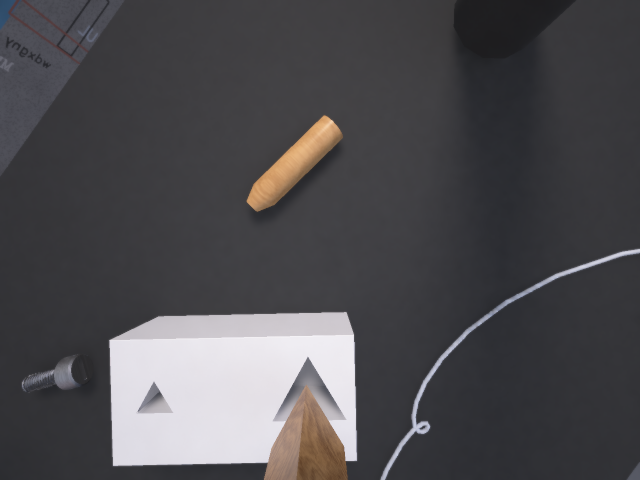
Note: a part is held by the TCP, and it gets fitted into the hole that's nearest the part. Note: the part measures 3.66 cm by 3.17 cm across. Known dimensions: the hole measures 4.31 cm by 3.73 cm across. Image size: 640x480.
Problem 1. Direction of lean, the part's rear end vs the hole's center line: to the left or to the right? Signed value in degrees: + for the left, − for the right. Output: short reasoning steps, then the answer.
Tip at x=307, y=424
30 mm back along its center line: x=304, y=467
If it were straight, that would be at x=304, y=467
The difference has a component of 0.1 px to the left
At about 2.42 px/mm, that's 0.1 / 2.42 = 0.0 mm
Its rear end leans asin(0.0 / 30) = 0° that way
Answer: 0
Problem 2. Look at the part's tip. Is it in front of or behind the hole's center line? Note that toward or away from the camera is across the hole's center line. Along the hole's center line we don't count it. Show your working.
Tip at x=307, y=424, hole at x=308, y=399
Gap along the axis ≈ 22.3 mm
Pushed straight in, it lands at x=309, y=401
Its miss has a component of 2.6 px away from the viewer
Scale that way ≈ 1.72 px/mm
Offset = 2.6 / 1.72 = 1.5 mm
Answer: Behind
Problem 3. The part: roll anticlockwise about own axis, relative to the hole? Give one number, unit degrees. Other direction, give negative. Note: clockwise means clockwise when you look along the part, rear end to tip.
0
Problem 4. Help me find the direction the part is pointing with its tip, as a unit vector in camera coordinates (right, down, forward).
[0.00, -0.01, 1.00]
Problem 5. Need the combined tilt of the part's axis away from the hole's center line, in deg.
0
